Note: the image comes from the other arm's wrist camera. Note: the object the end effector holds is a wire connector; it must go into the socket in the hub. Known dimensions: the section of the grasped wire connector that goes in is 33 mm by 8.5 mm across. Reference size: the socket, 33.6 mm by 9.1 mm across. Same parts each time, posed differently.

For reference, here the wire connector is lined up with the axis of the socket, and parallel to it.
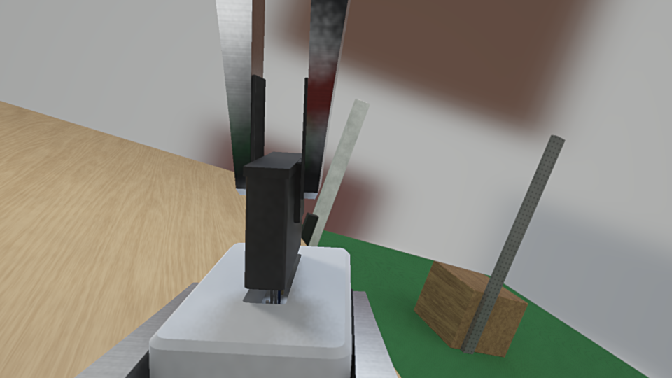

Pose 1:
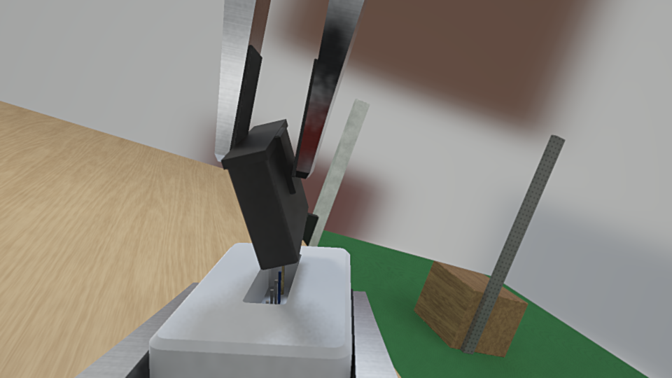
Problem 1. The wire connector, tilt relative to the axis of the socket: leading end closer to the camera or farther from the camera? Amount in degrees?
7° farther
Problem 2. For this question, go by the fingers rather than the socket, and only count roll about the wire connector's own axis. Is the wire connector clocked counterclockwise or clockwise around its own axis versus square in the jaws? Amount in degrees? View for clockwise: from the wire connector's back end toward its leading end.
3° counterclockwise
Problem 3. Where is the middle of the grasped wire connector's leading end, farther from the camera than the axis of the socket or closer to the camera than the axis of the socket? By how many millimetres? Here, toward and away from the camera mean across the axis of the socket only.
3.6 mm farther
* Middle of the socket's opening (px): [276, 274]
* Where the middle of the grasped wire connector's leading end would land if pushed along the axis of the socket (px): [286, 269]
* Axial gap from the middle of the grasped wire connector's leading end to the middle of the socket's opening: 9.0 mm

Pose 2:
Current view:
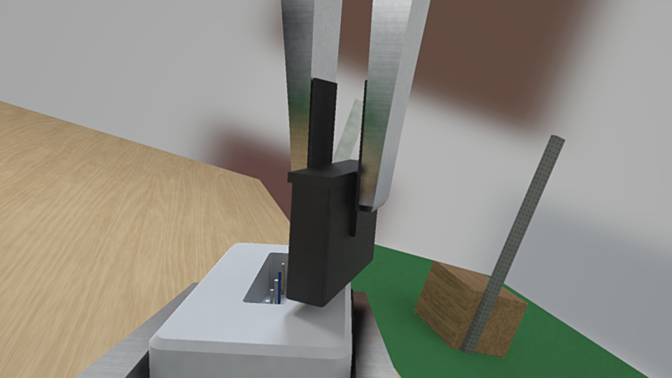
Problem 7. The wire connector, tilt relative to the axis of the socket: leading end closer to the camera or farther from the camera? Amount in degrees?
0°
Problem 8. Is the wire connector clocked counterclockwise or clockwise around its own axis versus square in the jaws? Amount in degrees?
0°
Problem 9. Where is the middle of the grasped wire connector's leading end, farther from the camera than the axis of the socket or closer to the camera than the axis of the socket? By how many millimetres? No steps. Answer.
7.0 mm closer
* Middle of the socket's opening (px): [276, 274]
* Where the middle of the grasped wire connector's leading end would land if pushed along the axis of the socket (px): [334, 286]
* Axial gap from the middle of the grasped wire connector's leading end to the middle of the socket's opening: 2.4 mm

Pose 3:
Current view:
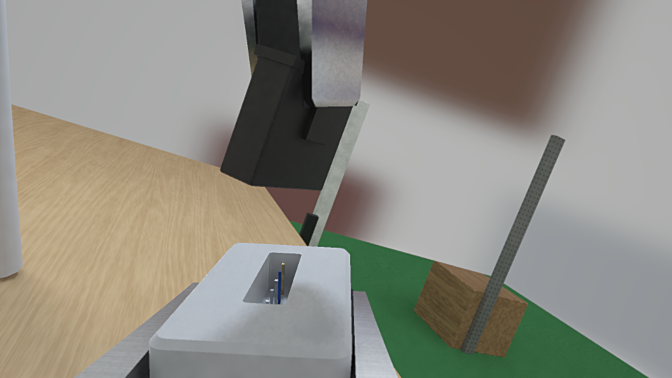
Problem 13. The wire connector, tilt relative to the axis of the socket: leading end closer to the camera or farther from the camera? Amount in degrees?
1° closer
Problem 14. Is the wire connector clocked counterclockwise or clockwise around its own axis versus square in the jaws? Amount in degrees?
30° counterclockwise
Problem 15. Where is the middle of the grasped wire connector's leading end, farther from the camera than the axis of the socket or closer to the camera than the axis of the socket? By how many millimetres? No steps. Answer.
2.9 mm closer
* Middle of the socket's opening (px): [276, 274]
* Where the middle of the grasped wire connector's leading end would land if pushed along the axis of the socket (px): [274, 278]
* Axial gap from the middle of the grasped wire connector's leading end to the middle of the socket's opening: 23.1 mm

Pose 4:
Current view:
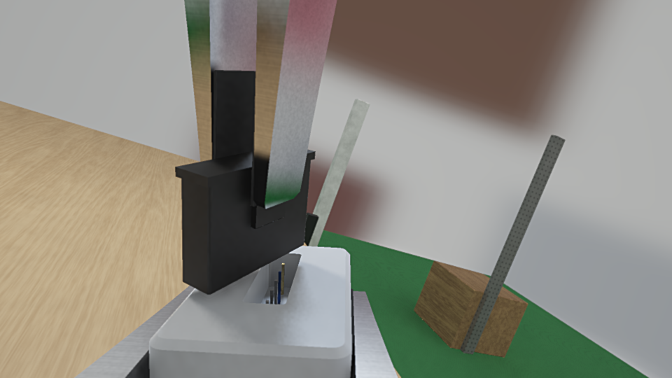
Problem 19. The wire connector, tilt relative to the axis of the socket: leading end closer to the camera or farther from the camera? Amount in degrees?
8° farther
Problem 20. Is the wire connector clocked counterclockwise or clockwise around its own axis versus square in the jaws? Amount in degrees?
0°
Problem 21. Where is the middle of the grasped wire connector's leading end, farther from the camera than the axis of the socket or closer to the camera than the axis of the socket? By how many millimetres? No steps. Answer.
0.4 mm closer
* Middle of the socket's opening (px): [276, 274]
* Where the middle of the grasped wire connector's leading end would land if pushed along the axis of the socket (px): [249, 275]
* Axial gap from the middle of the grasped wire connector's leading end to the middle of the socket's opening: 3.4 mm

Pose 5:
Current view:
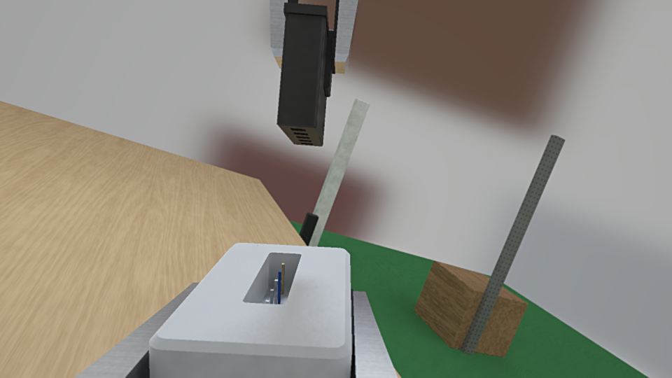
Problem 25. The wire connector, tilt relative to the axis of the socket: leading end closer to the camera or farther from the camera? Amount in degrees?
11° closer
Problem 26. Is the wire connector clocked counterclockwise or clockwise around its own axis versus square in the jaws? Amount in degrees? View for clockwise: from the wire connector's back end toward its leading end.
0°
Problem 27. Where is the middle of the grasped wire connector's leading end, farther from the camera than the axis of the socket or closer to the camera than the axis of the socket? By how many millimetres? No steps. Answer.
6.4 mm farther
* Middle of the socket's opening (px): [276, 274]
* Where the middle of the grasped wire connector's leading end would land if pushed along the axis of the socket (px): [298, 265]
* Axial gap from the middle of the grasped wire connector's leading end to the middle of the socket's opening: 33.0 mm

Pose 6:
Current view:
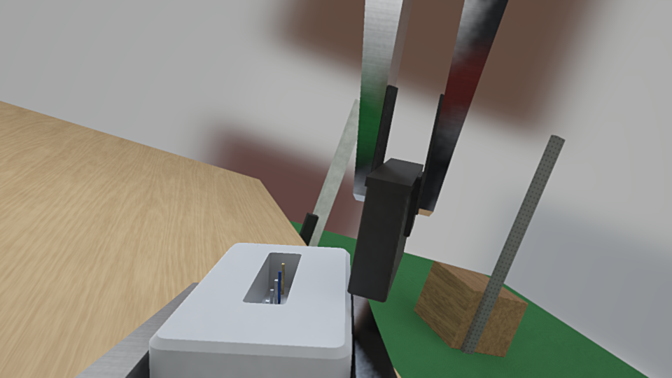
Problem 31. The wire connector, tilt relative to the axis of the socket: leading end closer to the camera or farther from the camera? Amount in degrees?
3° farther
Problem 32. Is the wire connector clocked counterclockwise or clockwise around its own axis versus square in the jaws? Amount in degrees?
0°
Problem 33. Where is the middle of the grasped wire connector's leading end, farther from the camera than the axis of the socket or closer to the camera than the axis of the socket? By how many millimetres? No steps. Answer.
0.1 mm farther
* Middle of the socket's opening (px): [276, 274]
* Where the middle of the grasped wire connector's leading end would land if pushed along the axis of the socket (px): [378, 278]
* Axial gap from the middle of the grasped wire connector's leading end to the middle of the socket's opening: 2.1 mm

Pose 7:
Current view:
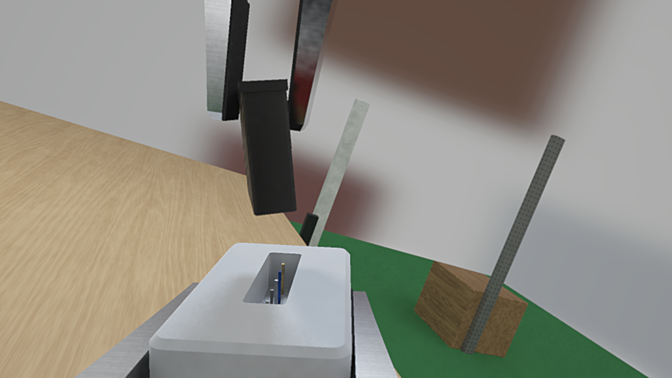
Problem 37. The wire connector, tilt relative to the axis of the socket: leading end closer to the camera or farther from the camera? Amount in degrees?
2° closer
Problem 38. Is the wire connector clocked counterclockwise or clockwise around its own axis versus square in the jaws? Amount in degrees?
14° counterclockwise
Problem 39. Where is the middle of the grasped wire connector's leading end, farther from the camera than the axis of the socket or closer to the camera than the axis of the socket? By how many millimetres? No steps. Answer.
1.7 mm closer
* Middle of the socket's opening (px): [276, 274]
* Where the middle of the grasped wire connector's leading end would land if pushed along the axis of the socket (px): [267, 277]
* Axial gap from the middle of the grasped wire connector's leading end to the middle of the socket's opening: 18.5 mm
